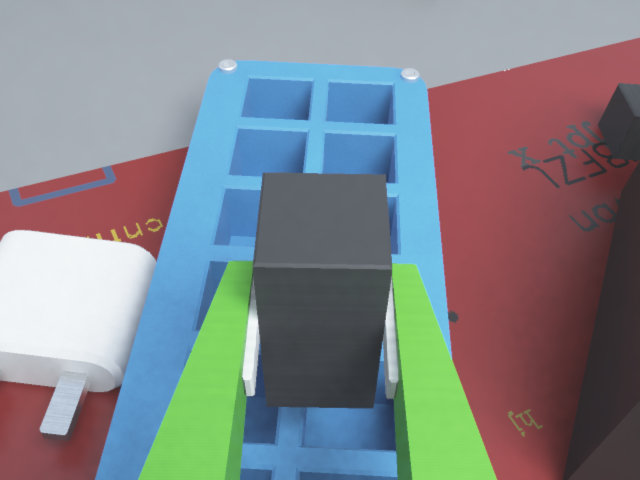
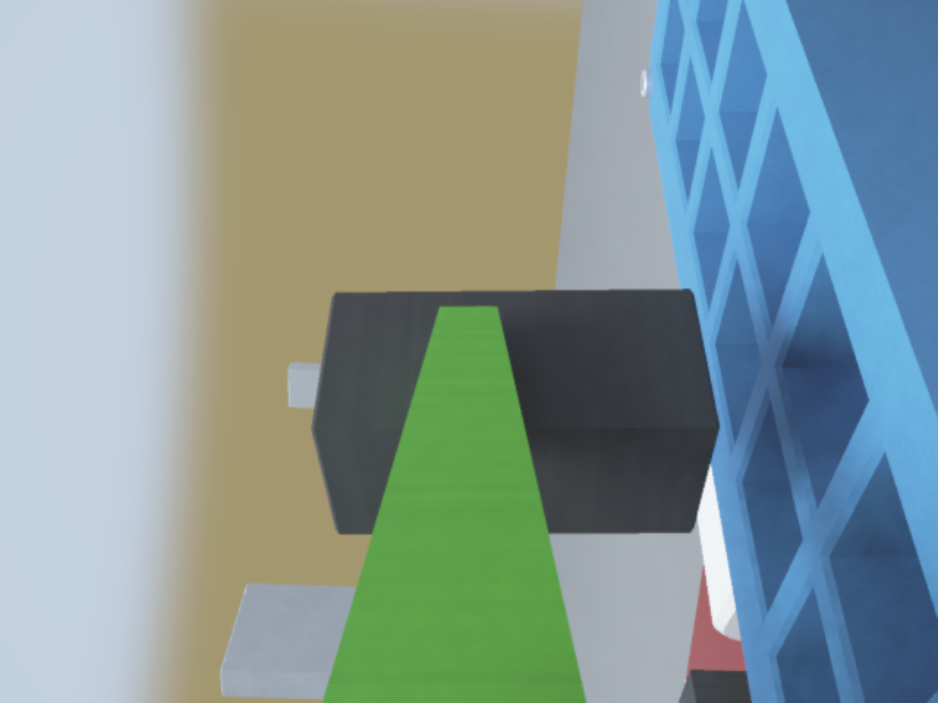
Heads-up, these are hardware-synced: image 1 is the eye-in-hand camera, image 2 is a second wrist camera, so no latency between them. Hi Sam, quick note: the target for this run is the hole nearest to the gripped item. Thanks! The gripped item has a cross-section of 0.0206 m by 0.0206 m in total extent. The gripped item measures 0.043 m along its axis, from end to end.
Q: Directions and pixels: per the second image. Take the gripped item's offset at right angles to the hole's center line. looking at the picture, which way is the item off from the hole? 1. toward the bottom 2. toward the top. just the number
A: 1

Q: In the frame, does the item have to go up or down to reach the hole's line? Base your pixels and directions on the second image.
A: It has to go up in the frame.

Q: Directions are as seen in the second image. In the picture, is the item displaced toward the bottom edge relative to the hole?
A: Yes

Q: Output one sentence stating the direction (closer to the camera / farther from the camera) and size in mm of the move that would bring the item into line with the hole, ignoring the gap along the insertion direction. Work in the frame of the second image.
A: Move it 6.8 mm closer to the camera.

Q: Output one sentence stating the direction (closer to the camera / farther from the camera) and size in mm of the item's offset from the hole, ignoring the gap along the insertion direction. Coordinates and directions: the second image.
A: The item is 6.8 mm farther from the camera.
